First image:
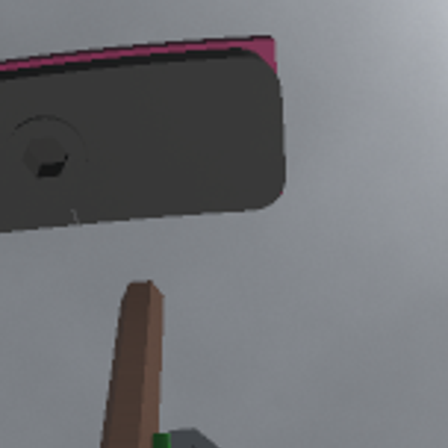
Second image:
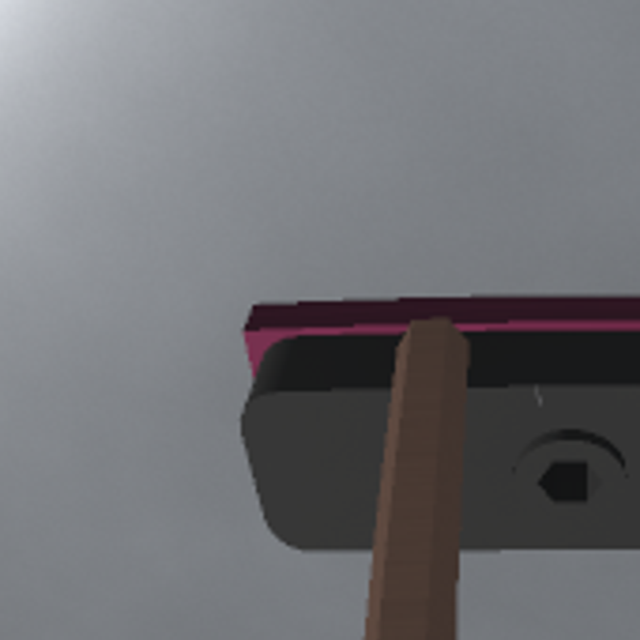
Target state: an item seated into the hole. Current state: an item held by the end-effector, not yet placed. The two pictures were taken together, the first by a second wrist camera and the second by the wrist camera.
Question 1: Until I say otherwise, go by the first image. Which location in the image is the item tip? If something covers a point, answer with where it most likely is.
(142, 297)

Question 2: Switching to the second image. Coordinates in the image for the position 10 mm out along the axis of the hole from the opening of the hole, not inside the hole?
(569, 535)

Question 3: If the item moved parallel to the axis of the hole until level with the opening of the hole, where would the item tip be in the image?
(438, 313)

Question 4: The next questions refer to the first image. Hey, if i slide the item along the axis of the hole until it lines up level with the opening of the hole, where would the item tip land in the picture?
(142, 285)

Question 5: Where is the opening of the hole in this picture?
(45, 157)

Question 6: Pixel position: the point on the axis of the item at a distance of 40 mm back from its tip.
(132, 407)

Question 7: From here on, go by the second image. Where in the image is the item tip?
(433, 342)

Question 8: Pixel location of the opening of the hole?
(570, 482)

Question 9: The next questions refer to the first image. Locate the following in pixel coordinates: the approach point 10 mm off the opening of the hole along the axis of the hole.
(40, 172)

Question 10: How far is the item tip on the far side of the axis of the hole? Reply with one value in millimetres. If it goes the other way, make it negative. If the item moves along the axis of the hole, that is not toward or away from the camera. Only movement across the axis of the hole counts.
23.7

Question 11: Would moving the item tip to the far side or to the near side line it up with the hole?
Near side

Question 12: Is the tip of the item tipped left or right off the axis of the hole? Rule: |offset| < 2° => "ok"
Right

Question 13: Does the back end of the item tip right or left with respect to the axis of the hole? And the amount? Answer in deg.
Left, 3°

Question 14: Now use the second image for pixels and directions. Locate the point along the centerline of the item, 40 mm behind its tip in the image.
(412, 603)

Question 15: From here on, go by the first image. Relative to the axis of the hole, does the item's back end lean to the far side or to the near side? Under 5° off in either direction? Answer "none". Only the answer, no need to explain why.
none

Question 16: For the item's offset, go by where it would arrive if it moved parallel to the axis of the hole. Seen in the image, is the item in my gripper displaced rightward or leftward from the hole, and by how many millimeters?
Rightward, 20.8 mm
